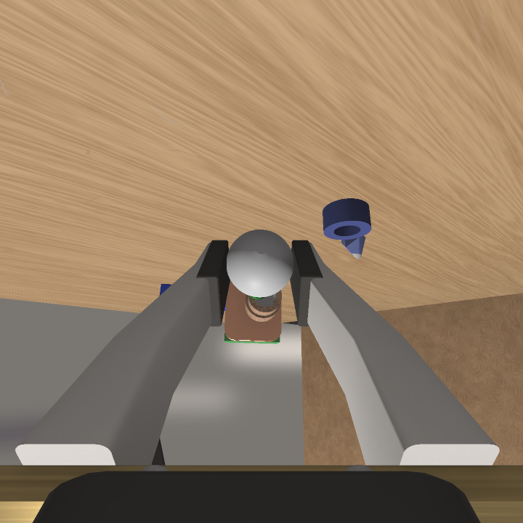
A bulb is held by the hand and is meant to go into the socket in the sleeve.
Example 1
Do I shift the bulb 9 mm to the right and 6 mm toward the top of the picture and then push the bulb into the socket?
Not yet. Tilt the bulb's rear end 4° toward the bottom of the picture, pivoting on its leading end. Then make that move, and slide it straight in.

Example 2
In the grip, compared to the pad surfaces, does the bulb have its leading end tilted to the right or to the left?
left
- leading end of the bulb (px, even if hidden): [257, 286]
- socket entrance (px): [265, 295]
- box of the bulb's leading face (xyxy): [245, 274, 269, 298]
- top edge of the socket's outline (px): [265, 284]
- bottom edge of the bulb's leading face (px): [257, 298]
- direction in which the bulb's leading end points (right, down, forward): [-0.05, 0.39, 0.92]

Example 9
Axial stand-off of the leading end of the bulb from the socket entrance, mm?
Unclear when looking along the axis: about 40 to 65 mm. A look from the side would settle it.
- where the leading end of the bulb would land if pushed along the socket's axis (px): [253, 302]
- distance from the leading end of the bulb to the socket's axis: 11 mm
